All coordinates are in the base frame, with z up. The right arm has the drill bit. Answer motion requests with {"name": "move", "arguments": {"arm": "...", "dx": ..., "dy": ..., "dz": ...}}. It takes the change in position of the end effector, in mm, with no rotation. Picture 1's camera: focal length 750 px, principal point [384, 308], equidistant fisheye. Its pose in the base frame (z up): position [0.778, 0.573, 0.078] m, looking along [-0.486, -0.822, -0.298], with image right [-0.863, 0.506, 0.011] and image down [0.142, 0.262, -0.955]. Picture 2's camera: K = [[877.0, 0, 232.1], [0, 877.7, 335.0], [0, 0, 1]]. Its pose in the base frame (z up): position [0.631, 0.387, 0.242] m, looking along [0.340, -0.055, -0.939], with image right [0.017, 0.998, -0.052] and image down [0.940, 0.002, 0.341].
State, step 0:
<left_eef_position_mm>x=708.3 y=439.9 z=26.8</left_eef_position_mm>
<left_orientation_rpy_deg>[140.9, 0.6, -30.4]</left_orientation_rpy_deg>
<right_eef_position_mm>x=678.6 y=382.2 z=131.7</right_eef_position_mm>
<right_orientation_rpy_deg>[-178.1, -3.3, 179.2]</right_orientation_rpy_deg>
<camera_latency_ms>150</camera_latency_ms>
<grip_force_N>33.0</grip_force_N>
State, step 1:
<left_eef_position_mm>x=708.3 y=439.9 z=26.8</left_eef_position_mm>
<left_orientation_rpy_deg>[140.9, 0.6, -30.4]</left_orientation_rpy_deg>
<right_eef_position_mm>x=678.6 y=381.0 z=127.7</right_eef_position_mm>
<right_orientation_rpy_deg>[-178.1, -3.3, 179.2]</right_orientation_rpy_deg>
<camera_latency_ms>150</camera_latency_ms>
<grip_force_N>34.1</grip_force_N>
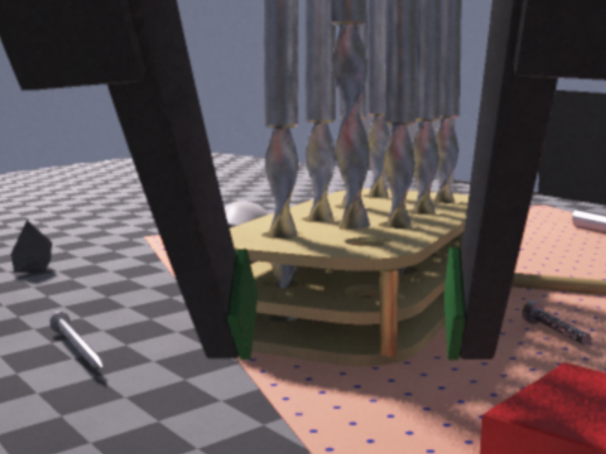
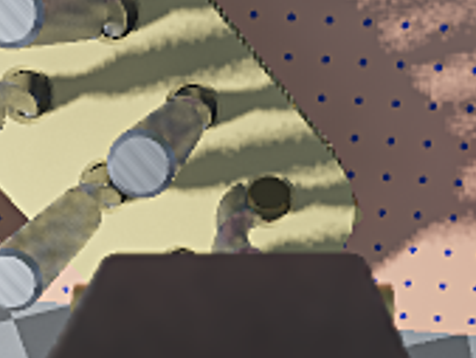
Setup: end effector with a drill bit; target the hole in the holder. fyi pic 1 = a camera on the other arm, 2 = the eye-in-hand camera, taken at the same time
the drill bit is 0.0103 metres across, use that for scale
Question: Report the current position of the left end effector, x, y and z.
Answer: x=708.3 y=439.9 z=26.8

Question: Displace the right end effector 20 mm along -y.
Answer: {"name": "move", "arguments": {"arm": "right", "dx": 0.0, "dy": -20.0, "dz": 0.0}}
